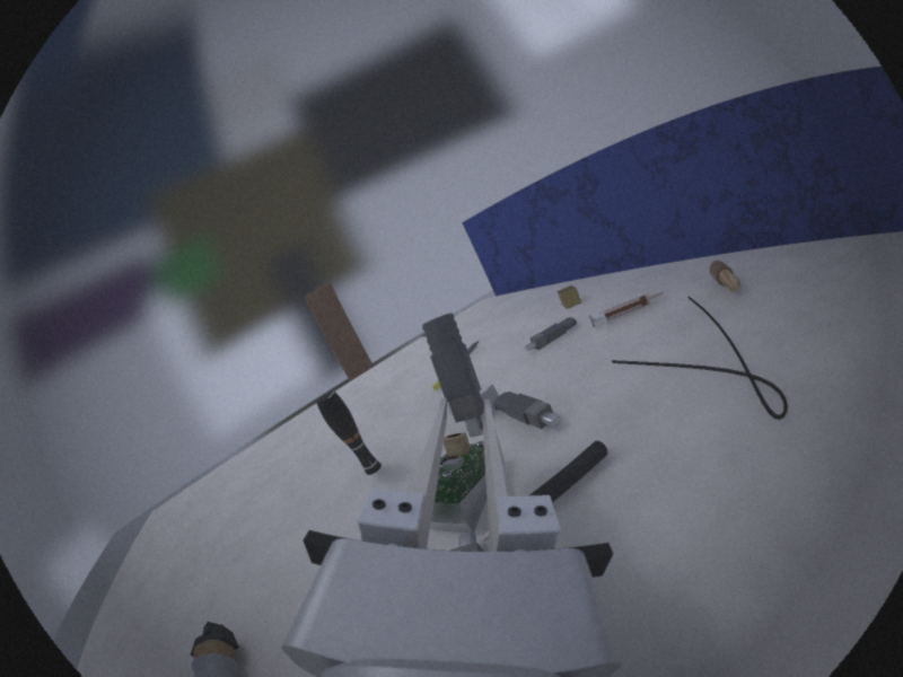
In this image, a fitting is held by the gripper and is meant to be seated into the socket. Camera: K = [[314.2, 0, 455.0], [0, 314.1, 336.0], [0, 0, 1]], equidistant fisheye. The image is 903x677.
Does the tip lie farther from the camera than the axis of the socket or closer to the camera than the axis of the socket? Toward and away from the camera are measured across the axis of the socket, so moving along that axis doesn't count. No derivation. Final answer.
Closer

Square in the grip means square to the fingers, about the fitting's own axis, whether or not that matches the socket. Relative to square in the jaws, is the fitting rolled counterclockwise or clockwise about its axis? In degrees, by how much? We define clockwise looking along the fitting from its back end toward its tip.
Unclear from this view: somewhere between 34° clockwise and 3° clockwise. I'd look again from closer, or from another side.

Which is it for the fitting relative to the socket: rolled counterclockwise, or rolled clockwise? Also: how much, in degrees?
Can't tell exactly from this view: somewhere between 2° clockwise and 29° counterclockwise. I'd look again from closer, or from another side.

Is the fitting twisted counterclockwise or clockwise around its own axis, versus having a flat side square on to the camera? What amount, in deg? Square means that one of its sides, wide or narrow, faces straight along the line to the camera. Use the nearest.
Unclear from this view: somewhere between 31° clockwise and 0°. I'd look again from closer, or from another side.

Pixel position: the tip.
[477, 434]

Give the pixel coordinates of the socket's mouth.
[453, 435]

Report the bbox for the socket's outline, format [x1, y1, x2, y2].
[445, 433, 461, 438]

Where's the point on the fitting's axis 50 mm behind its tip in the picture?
[450, 357]

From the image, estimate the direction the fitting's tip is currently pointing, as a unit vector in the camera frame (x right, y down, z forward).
[0.33, 0.94, -0.08]

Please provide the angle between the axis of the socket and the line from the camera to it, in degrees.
76°

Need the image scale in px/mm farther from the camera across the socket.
0.4

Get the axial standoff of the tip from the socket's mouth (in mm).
1.6 mm

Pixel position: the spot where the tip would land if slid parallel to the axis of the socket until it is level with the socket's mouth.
[478, 437]

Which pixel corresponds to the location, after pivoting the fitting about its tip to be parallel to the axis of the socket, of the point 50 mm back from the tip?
[453, 356]
